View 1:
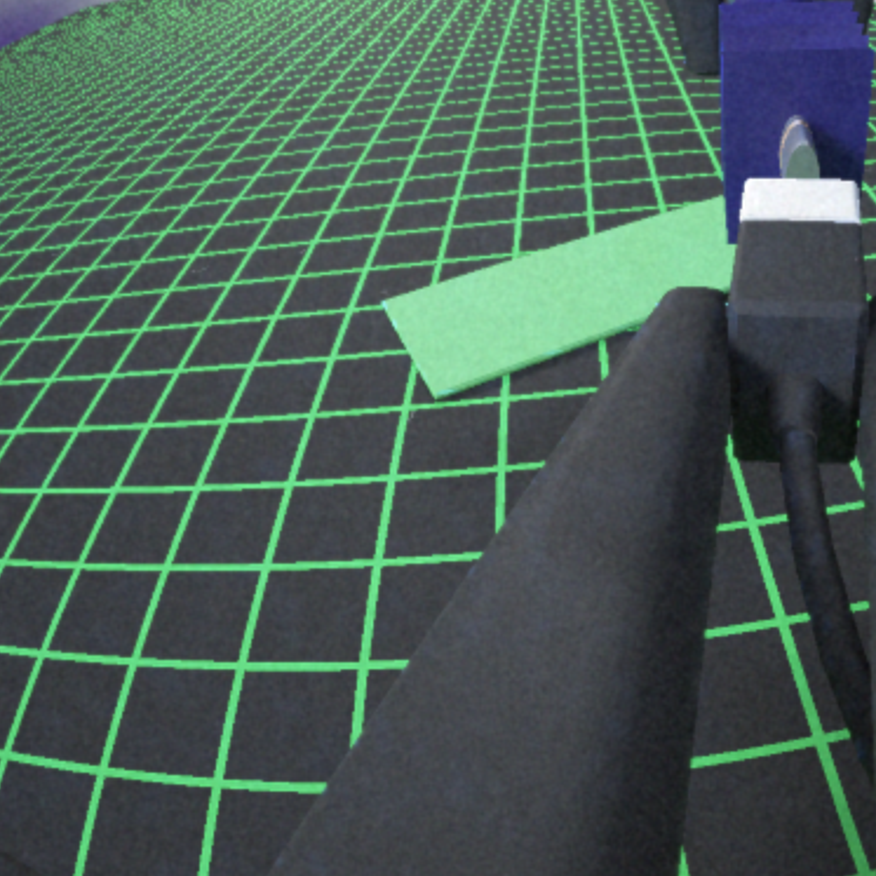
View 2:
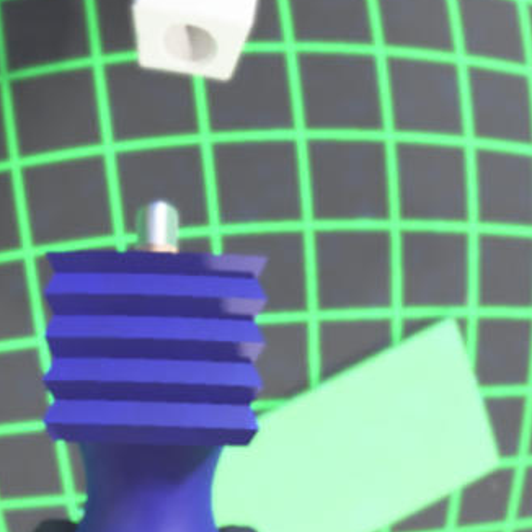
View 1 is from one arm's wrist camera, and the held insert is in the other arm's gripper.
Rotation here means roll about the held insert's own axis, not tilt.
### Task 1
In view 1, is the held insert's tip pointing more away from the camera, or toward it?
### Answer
Toward
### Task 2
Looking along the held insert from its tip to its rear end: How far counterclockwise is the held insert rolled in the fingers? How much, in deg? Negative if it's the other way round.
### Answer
0.0
